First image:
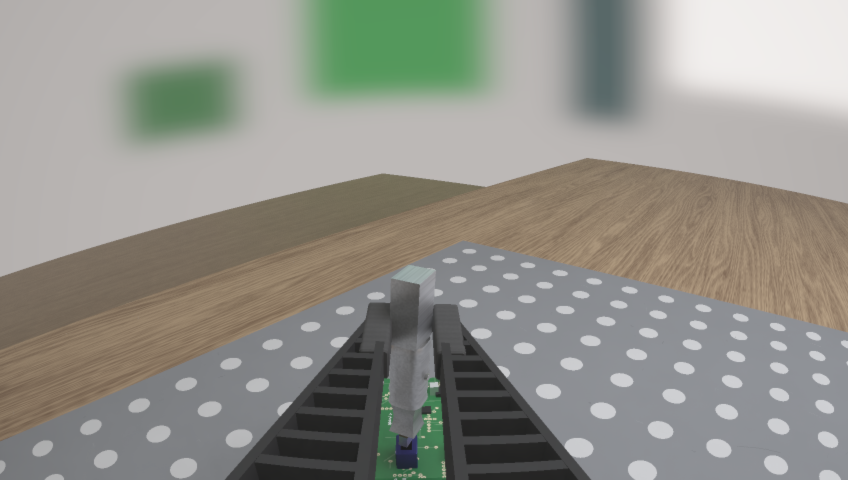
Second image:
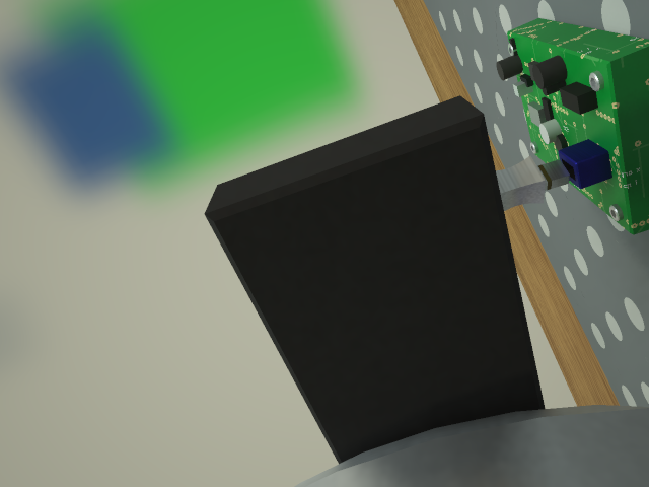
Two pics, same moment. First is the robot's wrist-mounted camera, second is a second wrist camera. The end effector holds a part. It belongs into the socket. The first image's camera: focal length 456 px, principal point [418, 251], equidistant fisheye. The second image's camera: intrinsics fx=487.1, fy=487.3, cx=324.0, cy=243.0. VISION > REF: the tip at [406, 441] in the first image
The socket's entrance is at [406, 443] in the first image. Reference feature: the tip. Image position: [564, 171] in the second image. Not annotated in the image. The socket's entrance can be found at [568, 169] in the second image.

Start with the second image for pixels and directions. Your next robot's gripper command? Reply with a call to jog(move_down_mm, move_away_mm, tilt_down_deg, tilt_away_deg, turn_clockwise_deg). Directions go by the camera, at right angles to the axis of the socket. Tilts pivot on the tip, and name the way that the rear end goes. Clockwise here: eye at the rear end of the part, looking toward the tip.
jog(0.0, -0.1, 4, 2, -24)
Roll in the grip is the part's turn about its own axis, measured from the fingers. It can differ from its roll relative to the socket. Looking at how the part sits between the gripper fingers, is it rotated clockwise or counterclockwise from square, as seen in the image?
Clockwise
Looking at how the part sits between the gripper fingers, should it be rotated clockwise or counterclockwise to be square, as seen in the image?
Counterclockwise
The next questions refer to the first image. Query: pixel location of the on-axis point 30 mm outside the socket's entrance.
[403, 385]
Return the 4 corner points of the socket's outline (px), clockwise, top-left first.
[401, 437], [412, 437], [412, 450], [400, 450]
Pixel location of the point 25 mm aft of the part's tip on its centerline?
[408, 393]
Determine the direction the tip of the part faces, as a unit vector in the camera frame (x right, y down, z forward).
[-0.05, 0.94, 0.33]
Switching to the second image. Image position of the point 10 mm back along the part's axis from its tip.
[530, 181]
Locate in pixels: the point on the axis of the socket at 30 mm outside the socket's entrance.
[469, 206]
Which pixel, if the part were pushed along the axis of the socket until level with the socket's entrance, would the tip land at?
[568, 169]
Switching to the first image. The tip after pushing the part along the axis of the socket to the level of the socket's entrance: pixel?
[406, 443]
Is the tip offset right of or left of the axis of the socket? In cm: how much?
0.0 cm
